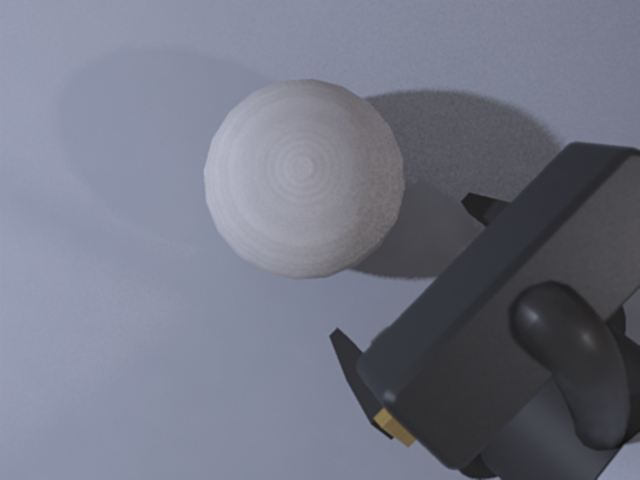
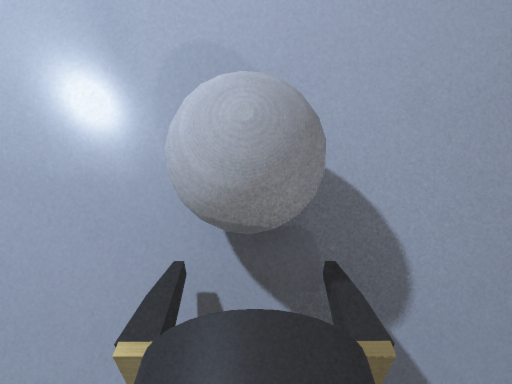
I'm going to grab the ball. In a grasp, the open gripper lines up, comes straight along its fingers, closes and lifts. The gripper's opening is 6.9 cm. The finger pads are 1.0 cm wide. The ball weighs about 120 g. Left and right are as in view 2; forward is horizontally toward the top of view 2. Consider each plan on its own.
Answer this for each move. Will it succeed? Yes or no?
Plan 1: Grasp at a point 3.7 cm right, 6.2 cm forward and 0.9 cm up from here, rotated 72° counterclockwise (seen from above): No
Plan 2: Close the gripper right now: No
